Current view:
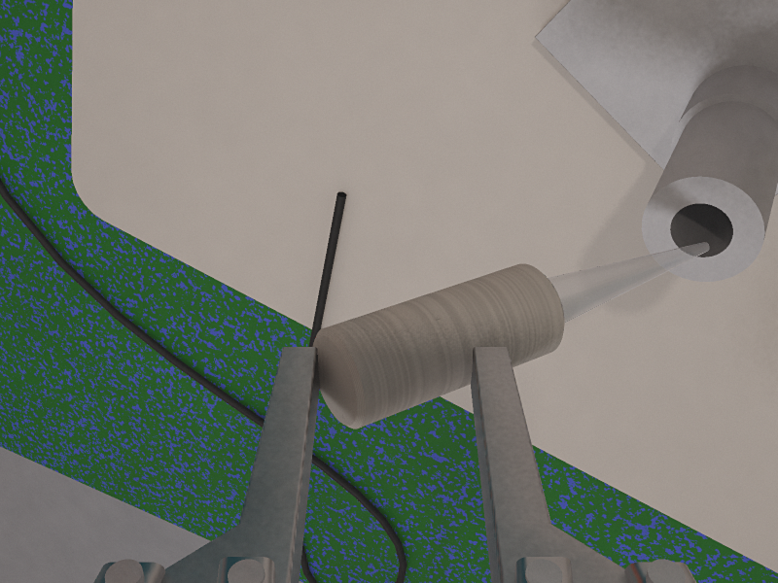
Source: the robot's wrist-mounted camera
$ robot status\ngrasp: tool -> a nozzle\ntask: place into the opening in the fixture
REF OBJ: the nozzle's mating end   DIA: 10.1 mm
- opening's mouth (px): x=701, y=230
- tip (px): x=705, y=246
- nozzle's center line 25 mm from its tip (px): x=618, y=277
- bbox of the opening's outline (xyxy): [670, 203, 733, 257]
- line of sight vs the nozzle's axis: 44 deg
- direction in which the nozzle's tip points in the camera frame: [0.85, -0.28, 0.45]
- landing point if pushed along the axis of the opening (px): x=712, y=227
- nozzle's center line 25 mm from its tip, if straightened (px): x=685, y=307
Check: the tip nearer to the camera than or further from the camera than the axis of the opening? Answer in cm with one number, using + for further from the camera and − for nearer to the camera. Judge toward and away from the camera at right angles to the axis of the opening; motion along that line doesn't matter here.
-0.14
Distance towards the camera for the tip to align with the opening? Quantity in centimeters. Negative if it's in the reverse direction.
-0.14
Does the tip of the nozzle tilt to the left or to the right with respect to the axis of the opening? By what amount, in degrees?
33 deg right
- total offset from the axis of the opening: 0.24 cm
